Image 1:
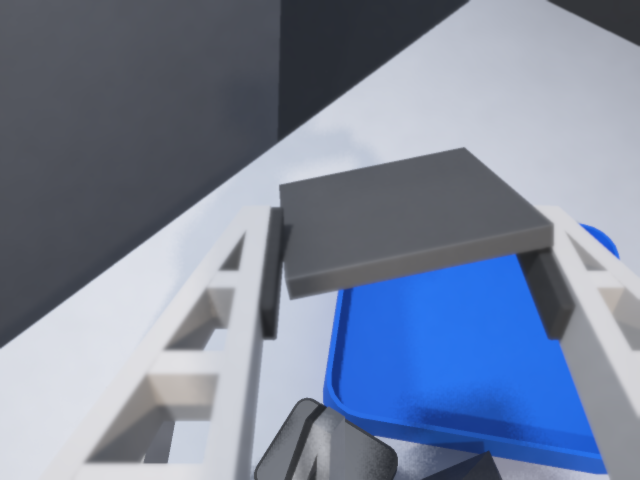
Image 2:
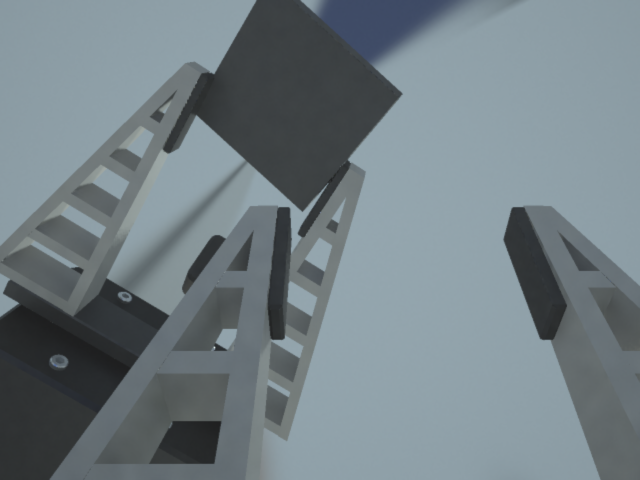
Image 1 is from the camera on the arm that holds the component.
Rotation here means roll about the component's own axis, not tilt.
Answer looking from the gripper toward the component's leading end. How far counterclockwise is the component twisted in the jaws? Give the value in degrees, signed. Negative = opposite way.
+10

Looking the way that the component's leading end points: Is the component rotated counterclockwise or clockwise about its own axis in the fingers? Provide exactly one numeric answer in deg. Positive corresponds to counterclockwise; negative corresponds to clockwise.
+10
